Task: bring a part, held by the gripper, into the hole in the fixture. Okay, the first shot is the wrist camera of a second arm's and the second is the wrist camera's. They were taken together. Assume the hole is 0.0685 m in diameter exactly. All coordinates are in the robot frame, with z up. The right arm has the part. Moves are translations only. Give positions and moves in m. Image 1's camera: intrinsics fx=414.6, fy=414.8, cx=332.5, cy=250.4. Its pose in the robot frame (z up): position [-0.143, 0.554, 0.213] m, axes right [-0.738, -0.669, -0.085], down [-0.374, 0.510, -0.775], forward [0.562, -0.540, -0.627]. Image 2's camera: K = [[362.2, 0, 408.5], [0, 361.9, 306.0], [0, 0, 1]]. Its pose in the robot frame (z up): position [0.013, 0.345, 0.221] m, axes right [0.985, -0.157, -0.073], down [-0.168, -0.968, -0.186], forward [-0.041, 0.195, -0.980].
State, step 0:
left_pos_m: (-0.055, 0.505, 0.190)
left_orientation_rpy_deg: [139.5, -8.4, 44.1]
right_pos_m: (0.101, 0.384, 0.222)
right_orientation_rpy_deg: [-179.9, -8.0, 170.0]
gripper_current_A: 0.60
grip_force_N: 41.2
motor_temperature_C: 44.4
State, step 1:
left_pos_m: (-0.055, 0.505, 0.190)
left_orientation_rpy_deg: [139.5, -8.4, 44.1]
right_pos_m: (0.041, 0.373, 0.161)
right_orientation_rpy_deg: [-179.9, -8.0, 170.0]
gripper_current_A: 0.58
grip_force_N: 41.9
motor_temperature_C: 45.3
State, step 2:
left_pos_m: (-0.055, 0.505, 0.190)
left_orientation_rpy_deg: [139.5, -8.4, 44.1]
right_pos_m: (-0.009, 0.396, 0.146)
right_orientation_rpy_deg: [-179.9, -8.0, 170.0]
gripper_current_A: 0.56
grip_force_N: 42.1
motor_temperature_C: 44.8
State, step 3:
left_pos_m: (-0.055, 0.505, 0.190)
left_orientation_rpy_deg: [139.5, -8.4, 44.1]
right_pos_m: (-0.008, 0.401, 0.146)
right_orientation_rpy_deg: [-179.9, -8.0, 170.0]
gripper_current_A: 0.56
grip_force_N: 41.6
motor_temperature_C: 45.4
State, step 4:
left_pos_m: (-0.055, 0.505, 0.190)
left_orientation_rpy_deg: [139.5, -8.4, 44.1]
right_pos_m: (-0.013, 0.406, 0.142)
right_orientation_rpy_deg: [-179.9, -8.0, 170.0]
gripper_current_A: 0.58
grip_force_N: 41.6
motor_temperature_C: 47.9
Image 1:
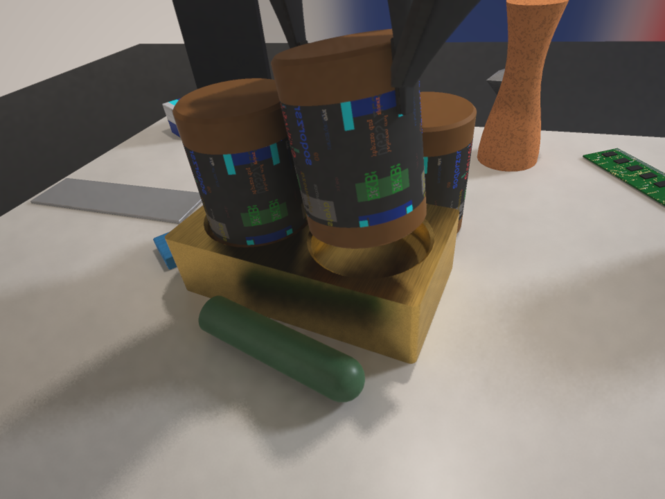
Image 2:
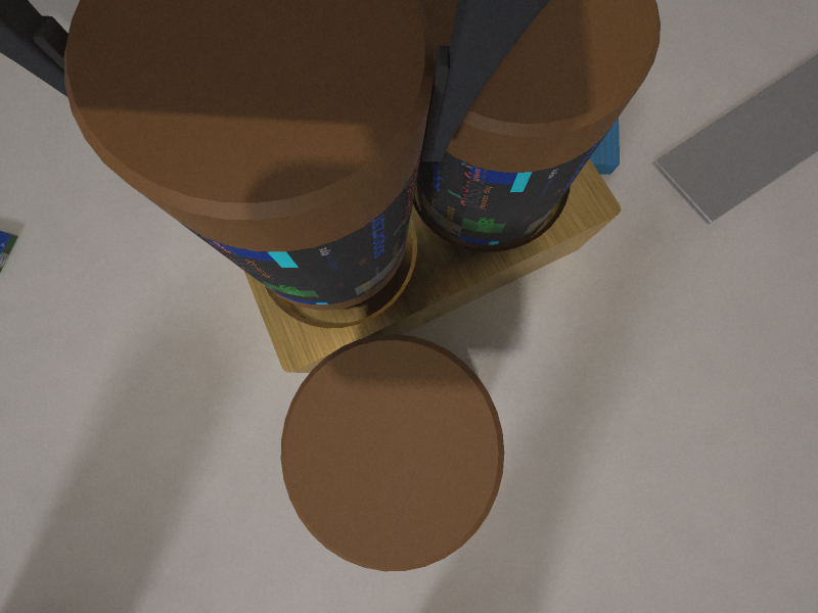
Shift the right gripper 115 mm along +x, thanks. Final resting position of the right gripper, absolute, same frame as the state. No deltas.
(0.102, 0.406, 0.142)
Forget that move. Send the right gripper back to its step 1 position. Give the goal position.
(0.041, 0.373, 0.161)
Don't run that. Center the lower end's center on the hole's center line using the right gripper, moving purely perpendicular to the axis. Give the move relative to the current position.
(0.000, -0.001, 0.000)
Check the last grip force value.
41.6 N
